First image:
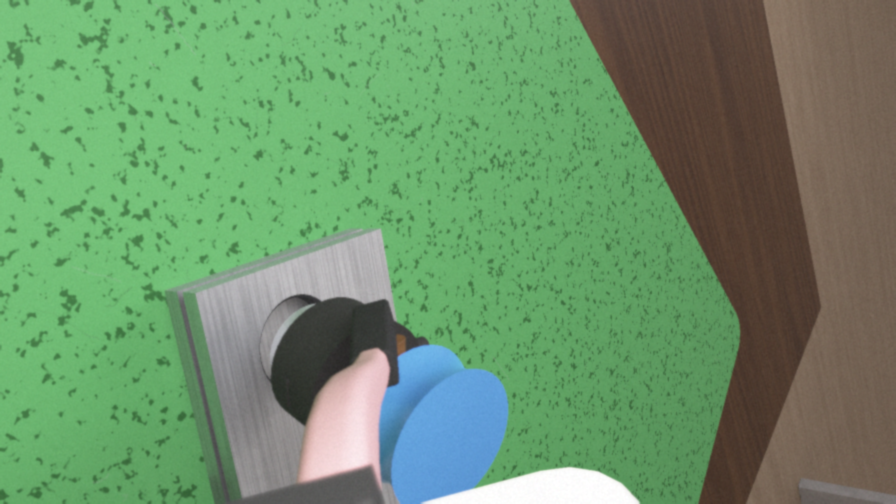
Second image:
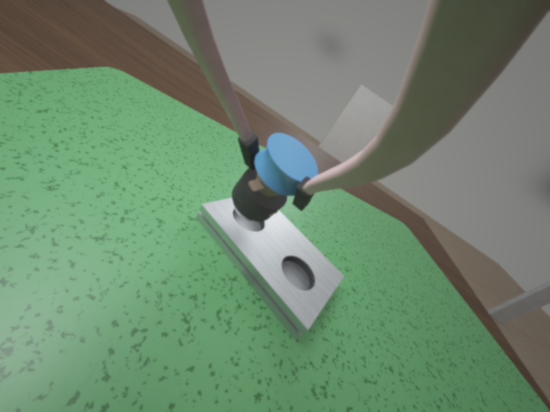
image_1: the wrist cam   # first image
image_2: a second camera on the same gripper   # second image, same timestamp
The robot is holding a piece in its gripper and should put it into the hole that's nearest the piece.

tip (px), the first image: [310, 346]
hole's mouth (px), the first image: [300, 344]
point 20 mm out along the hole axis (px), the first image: [349, 350]
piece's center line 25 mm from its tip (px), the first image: [366, 384]
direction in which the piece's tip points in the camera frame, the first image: [-0.67, -0.30, 0.68]
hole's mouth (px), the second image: [249, 218]
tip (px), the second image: [248, 206]
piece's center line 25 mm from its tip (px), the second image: [265, 187]
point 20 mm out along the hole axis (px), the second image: [260, 199]
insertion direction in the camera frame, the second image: [-0.49, 0.72, 0.50]
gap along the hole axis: 12.3 mm
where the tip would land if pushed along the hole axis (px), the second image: [241, 217]
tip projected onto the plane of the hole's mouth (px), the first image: [281, 342]

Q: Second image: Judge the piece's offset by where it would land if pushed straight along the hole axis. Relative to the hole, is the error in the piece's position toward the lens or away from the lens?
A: Toward the lens

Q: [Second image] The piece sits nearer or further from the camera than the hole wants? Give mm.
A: Nearer, 4.5 mm.

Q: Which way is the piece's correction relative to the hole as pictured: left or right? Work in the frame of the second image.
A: Right

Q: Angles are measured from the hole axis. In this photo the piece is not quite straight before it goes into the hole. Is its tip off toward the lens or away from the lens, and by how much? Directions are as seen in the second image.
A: Away from the lens, 15.2°

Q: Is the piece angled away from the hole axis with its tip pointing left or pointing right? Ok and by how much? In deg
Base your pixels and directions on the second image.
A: 7.9° left

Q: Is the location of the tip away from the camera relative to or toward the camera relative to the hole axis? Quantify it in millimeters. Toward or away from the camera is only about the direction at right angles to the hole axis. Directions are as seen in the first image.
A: 6.9 mm toward

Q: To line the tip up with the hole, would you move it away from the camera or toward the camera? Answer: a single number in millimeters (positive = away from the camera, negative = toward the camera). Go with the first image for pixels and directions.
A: +6.9

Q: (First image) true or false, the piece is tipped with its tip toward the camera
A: false

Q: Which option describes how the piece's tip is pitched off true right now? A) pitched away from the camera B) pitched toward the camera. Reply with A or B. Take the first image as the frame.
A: A
